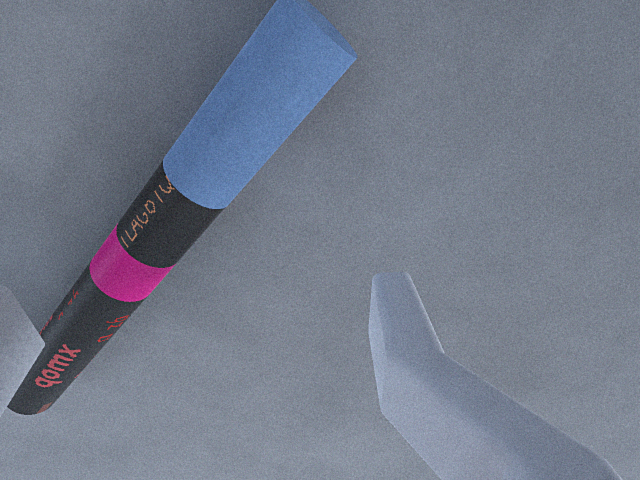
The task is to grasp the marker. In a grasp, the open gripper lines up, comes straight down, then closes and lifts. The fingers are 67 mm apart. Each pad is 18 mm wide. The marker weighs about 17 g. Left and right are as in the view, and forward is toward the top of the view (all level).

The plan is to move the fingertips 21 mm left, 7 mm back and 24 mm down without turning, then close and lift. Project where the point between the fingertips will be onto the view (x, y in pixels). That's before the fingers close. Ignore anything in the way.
[137, 261]

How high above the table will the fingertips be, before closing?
6 mm

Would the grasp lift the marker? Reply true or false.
true
